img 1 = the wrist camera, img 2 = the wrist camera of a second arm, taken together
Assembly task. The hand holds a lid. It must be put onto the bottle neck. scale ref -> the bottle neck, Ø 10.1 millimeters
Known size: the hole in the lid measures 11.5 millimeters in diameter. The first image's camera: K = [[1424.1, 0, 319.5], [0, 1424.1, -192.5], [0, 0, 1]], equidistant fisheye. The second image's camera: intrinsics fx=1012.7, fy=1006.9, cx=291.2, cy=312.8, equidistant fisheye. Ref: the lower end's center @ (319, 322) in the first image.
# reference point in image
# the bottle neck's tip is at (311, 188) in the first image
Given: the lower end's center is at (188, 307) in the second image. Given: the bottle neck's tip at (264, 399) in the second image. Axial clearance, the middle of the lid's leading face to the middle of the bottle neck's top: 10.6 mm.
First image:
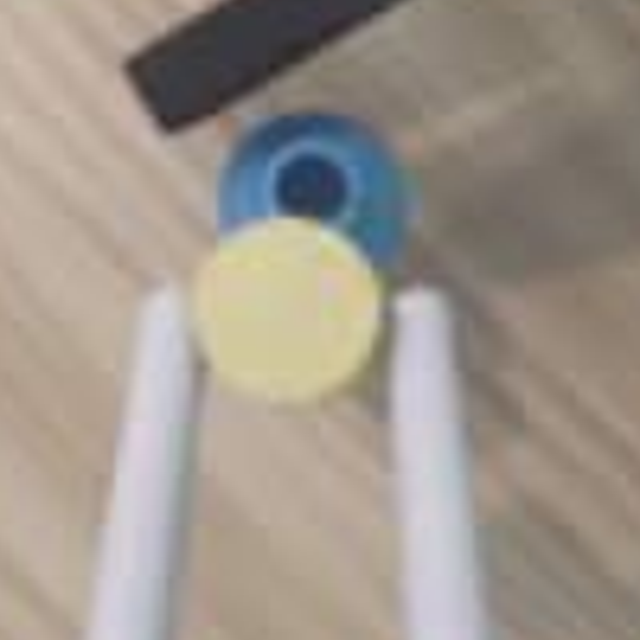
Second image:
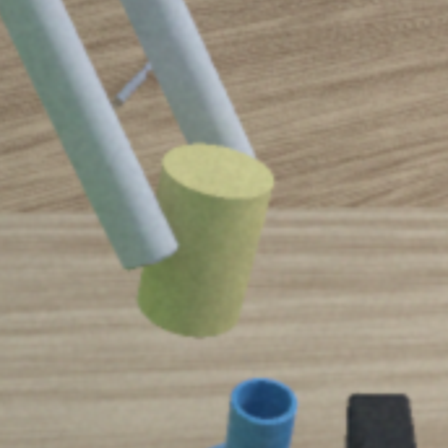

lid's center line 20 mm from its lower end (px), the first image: (290, 311)
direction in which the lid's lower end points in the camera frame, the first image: [0.12, 0.39, 0.91]
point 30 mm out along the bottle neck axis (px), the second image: (288, 233)
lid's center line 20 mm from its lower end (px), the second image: (214, 189)
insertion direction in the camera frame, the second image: [-0.12, 0.78, 0.62]
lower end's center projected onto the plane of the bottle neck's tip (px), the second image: (184, 360)
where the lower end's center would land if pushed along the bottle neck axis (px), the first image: (319, 321)
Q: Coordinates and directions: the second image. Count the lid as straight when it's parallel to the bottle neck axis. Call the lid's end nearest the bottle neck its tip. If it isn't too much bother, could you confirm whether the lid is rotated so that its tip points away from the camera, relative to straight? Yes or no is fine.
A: No
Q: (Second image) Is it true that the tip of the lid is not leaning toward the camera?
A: No
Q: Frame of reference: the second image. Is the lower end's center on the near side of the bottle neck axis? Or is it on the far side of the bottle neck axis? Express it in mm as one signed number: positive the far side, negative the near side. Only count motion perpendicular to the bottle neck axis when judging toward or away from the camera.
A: 6.8
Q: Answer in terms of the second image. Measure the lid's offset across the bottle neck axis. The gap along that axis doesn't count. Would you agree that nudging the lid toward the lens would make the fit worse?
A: No
